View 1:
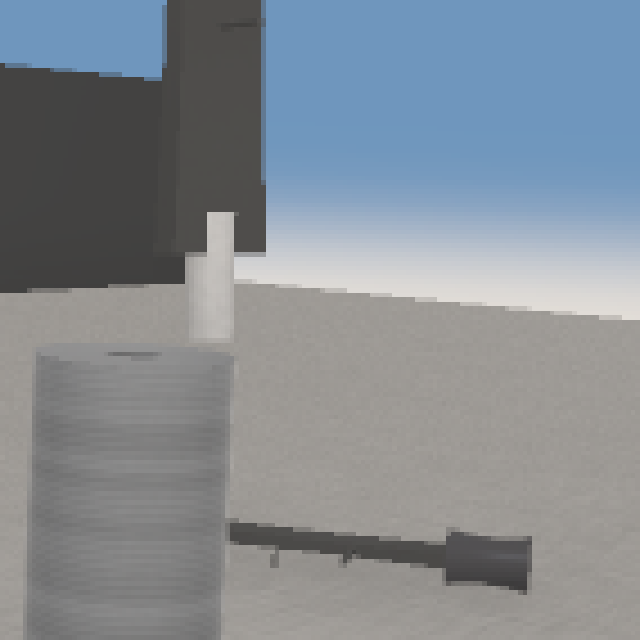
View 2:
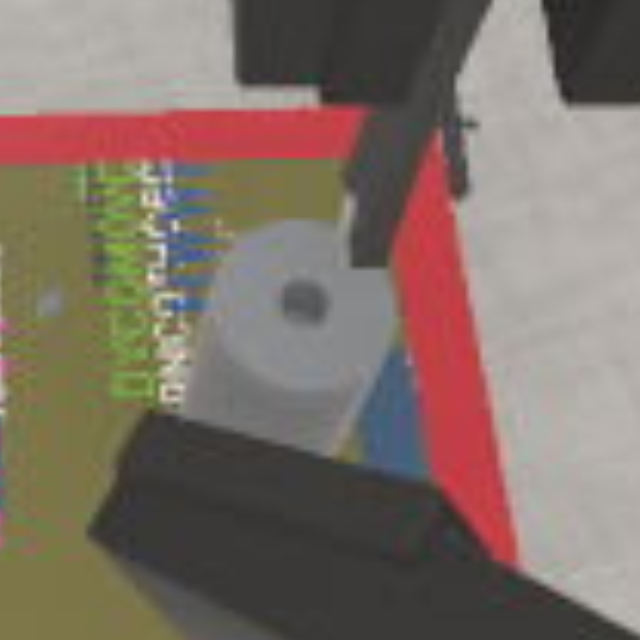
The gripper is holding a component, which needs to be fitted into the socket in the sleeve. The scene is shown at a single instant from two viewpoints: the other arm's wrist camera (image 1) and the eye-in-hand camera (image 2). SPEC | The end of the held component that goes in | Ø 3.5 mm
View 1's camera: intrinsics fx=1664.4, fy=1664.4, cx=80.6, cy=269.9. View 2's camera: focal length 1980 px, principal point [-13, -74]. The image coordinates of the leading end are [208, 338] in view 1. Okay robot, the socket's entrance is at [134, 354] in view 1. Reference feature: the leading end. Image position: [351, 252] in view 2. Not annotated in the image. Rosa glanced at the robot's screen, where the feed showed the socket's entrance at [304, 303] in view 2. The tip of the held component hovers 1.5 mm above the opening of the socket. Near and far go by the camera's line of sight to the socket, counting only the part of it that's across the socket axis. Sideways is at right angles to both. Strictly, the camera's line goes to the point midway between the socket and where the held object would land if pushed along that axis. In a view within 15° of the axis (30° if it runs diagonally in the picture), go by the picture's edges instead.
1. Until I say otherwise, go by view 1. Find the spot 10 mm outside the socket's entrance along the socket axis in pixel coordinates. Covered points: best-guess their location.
[140, 214]
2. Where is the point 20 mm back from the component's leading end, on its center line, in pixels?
[214, 54]
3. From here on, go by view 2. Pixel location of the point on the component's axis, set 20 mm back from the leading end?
[394, 136]
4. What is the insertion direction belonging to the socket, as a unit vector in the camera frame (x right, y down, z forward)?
[-0.02, 0.56, 0.83]
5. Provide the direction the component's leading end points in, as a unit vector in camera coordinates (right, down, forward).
[0.00, 0.55, 0.83]
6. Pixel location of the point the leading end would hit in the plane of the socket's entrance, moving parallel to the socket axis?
[347, 260]
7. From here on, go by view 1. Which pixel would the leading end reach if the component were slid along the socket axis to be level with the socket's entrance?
[207, 359]
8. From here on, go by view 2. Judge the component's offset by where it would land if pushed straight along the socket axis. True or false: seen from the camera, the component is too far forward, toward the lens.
False
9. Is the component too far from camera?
Yes
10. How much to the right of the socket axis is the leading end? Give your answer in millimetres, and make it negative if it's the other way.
1.9
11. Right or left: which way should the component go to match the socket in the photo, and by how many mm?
Left, 1.9 mm
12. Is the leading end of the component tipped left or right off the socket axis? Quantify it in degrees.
Right, 1°
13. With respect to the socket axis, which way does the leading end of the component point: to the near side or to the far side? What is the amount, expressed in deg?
Far side, 1°
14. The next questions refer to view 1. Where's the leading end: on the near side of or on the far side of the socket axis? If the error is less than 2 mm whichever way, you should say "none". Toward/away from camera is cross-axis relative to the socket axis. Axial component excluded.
none
